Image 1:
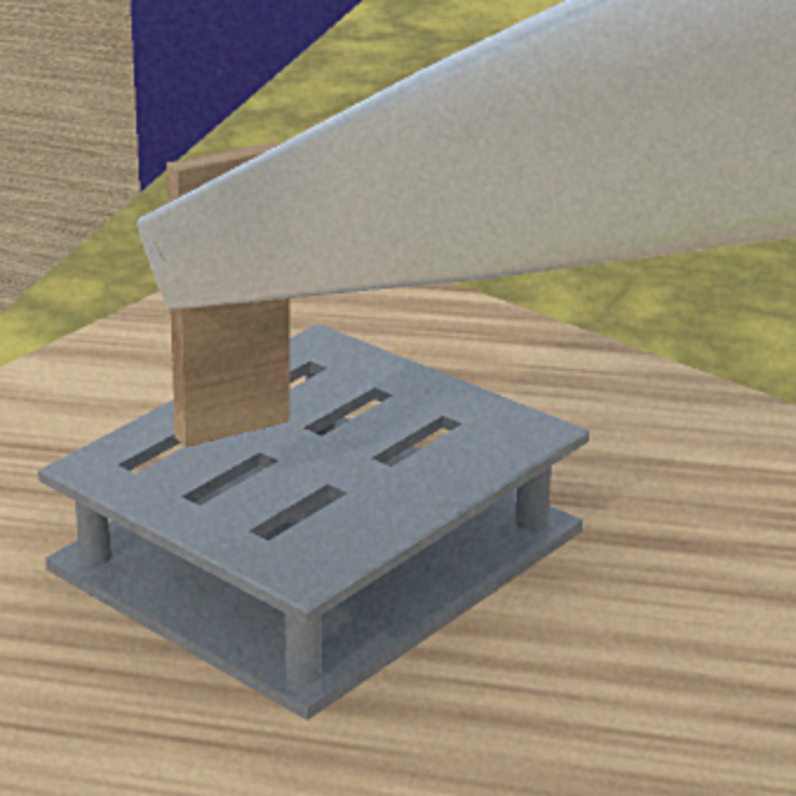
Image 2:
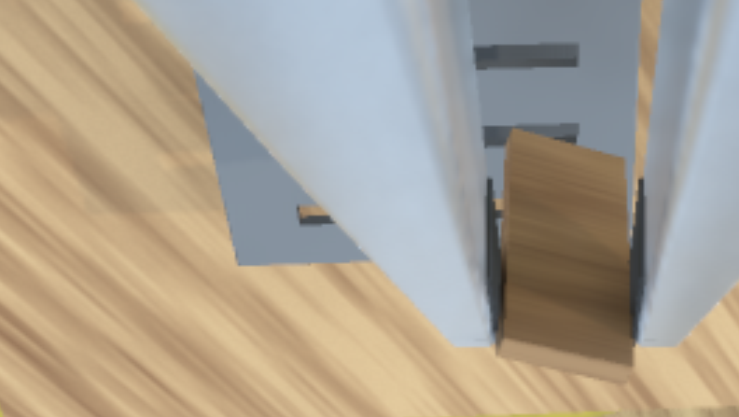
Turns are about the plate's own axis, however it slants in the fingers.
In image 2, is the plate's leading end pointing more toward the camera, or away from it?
Away
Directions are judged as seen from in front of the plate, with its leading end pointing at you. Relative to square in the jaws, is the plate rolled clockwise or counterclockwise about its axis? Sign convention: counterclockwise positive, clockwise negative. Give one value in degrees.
+18
